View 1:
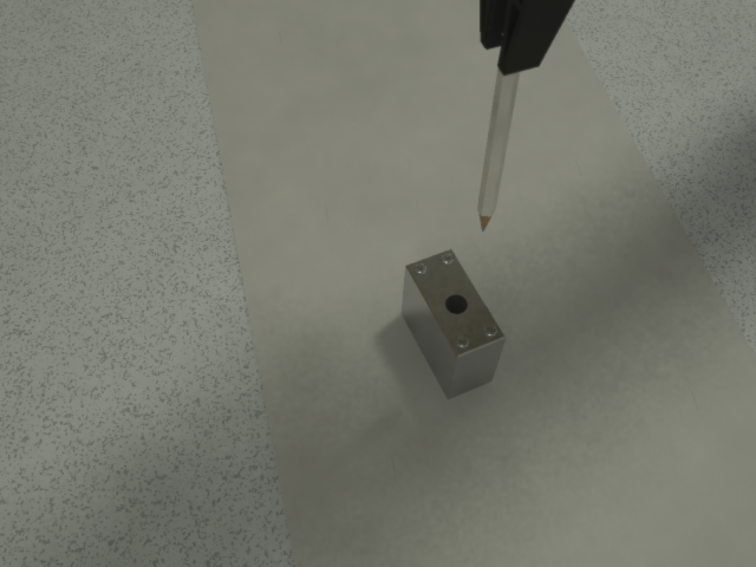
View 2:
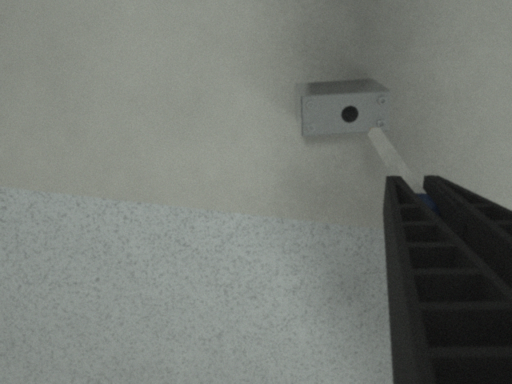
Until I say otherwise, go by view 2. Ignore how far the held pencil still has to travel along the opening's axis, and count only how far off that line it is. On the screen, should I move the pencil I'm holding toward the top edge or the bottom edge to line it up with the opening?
bottom

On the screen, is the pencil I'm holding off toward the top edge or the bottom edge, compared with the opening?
top

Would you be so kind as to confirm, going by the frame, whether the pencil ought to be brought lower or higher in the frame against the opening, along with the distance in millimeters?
Lower, 6 mm

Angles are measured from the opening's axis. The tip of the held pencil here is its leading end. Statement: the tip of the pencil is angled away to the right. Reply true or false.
true

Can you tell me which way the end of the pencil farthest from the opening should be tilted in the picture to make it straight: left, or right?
Right

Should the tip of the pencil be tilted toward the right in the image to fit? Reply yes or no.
no
